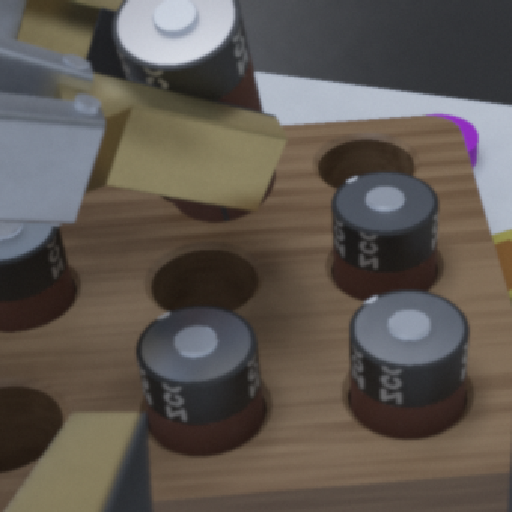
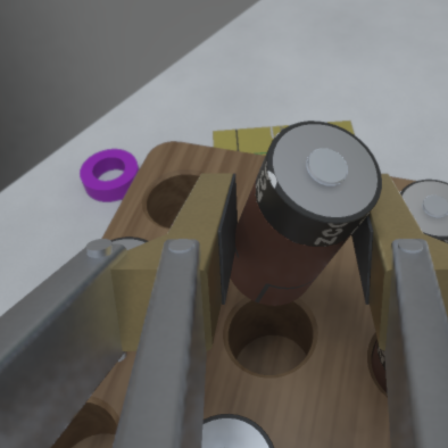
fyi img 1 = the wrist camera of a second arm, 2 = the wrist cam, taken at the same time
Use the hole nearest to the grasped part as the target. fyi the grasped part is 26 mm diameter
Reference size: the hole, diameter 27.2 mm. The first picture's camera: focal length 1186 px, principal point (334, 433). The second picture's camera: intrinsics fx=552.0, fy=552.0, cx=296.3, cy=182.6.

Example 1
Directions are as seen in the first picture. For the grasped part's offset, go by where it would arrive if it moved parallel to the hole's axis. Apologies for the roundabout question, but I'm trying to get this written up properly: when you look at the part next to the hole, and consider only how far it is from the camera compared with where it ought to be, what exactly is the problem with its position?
It's too far from the camera
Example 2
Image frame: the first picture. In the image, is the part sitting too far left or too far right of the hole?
Right
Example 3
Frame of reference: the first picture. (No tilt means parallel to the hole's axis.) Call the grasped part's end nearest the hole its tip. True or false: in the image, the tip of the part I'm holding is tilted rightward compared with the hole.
True
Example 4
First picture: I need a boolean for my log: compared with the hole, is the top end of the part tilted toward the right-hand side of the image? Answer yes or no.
no
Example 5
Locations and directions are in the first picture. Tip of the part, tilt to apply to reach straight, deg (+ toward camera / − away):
16°
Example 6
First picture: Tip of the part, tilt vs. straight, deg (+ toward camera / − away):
-16°
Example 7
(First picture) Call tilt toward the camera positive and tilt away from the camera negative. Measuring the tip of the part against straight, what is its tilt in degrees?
-16°
